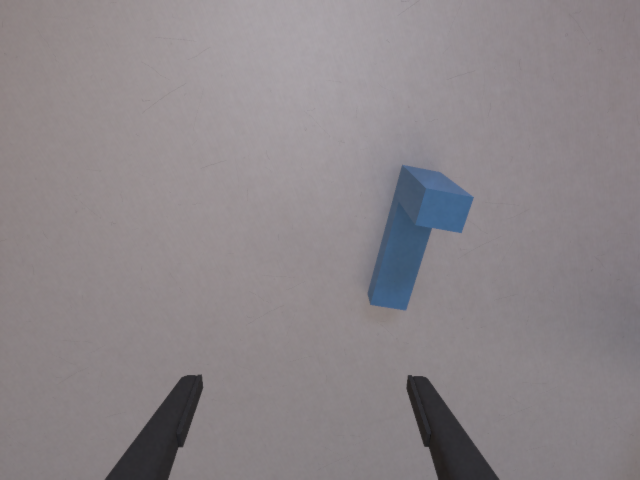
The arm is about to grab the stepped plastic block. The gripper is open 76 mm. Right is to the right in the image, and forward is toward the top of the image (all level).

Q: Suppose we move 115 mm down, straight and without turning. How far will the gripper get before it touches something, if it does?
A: All the way

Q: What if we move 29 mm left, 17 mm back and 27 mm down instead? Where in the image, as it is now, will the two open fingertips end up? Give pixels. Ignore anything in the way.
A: (156, 370) and (326, 371)
